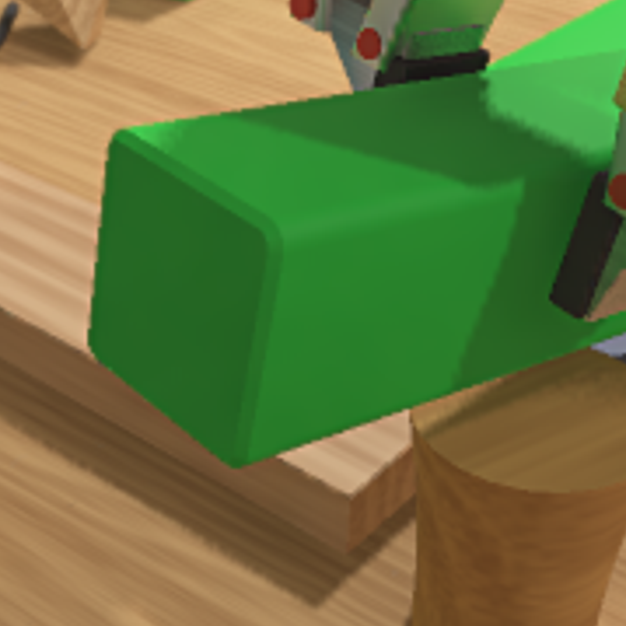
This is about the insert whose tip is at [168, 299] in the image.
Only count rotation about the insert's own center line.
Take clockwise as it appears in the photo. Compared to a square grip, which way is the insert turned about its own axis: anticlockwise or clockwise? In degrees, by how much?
4° anticlockwise

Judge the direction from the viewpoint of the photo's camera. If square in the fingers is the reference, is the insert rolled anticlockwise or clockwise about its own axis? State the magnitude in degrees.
4° anticlockwise

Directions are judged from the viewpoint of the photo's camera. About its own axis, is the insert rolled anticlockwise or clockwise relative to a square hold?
anticlockwise

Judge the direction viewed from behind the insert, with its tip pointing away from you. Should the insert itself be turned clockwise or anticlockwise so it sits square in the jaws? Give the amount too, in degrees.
4° anticlockwise
